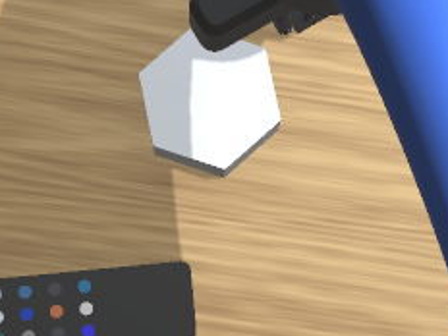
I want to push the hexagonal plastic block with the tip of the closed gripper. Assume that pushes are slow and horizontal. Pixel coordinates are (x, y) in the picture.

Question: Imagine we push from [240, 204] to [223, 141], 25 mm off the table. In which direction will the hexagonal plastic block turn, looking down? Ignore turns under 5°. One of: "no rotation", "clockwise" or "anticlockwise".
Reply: no rotation
